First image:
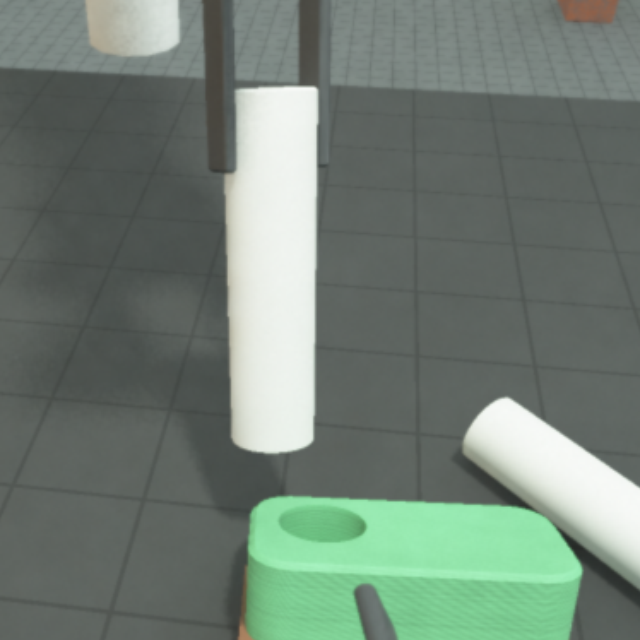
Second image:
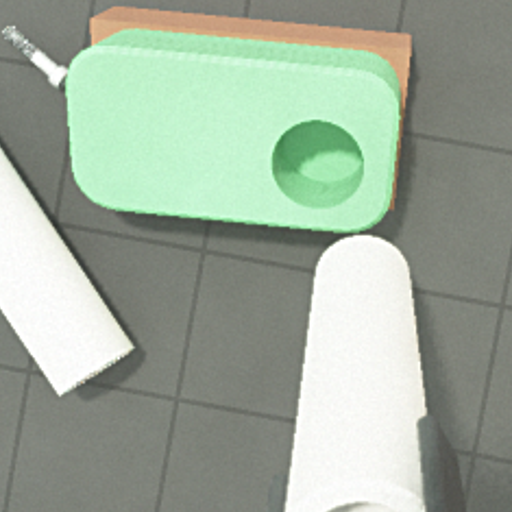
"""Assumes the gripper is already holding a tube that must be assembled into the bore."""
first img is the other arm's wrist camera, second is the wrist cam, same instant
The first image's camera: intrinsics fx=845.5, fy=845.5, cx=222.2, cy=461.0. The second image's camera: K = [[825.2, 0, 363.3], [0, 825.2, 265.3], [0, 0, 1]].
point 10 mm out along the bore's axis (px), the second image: (313, 179)
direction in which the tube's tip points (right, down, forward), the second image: [0.00, -0.41, 0.91]
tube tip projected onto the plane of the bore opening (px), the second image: (365, 253)
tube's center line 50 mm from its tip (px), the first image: (271, 261)
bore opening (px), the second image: (317, 165)
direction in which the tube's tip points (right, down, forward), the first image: [0.03, 0.92, 0.39]
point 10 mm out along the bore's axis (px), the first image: (324, 488)
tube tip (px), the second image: (362, 279)
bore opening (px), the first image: (322, 522)
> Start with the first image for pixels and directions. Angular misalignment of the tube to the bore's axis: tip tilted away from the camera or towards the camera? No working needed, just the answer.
away
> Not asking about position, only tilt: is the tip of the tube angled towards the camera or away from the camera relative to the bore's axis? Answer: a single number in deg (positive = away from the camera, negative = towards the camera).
+2
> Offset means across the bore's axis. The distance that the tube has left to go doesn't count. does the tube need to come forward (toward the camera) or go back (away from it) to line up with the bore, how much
forward, 22.3 mm
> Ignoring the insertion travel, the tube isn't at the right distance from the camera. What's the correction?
Bring it closer to the camera.
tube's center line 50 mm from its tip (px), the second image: (362, 390)
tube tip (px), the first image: (272, 437)
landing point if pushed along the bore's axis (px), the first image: (270, 487)
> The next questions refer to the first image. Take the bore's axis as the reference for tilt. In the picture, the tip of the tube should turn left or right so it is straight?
left
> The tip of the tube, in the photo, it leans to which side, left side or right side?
right
